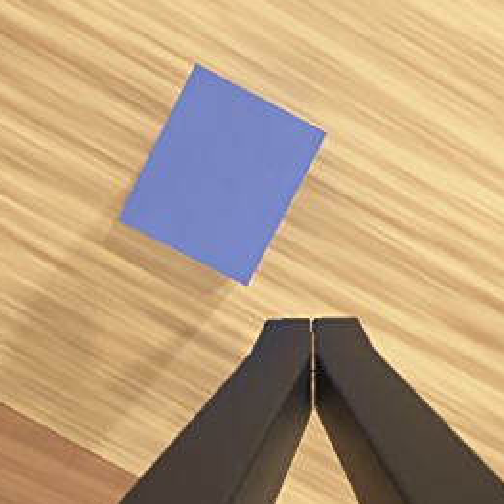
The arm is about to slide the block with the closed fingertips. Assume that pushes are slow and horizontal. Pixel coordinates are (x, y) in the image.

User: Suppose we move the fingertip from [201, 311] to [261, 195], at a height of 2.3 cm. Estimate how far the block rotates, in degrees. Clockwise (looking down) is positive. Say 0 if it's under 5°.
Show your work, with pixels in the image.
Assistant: In the image, it goes mostly up.
The center of mass is at [232, 173].
The push's line passes right of the center of mass.
Pushing up, right of the center of mass, turns it counterclockwise.
Answer: -34
